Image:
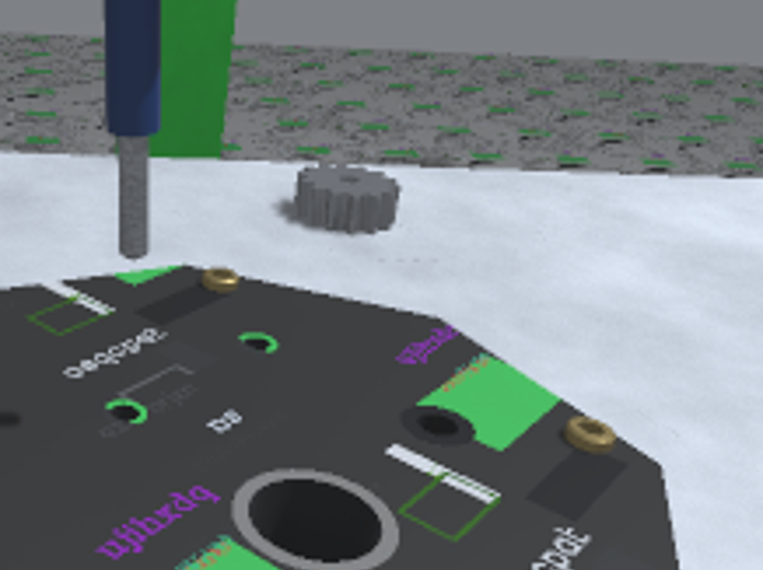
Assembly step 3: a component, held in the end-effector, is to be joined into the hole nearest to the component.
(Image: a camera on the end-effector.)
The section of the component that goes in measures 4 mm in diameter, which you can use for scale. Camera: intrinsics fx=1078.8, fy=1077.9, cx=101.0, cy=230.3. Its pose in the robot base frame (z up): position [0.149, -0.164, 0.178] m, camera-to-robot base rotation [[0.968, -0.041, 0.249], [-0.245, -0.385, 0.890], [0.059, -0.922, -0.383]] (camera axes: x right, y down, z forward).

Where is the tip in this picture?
[134, 255]

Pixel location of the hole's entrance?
[124, 412]

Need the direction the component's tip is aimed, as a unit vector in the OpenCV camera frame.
[0.02, 0.92, 0.39]

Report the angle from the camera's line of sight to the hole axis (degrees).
58 deg

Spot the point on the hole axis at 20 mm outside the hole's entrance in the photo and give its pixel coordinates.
[134, 290]

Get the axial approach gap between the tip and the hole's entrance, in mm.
26.4 mm

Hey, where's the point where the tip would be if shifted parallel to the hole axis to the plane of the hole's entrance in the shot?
[121, 421]

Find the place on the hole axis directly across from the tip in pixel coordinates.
[137, 248]

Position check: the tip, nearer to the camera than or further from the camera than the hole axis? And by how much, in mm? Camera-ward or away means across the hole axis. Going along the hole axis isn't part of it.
nearer, 2.4 mm

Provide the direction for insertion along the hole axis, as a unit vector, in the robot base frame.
[0.00, 0.00, -1.00]

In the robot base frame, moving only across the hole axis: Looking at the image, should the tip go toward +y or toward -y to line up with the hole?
+y

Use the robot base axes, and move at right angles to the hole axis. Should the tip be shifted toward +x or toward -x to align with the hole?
+x

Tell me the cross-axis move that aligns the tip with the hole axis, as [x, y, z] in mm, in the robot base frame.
[1.2, 2.2, 0.0]

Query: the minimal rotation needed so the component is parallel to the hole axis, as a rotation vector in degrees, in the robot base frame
[1, 4, 0]

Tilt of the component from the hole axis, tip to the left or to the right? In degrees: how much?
right, 4 deg

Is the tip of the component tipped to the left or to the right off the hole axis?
right
